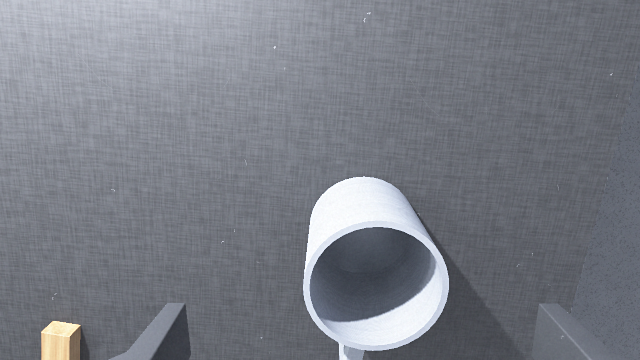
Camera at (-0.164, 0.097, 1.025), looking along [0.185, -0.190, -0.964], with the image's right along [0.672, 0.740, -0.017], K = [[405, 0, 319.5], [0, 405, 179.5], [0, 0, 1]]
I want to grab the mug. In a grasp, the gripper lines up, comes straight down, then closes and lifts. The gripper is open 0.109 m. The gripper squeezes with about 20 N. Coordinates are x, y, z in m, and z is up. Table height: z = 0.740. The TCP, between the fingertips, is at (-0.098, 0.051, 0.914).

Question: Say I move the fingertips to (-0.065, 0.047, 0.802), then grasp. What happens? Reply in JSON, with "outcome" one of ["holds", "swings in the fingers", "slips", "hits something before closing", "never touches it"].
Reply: {"outcome": "holds"}

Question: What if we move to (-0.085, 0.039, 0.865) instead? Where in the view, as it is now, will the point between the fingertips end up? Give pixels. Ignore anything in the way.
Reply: (349, 297)

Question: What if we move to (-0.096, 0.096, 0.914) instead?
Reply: (481, 247)

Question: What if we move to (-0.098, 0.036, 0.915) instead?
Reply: (325, 358)

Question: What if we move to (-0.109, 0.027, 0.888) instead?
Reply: (288, 305)
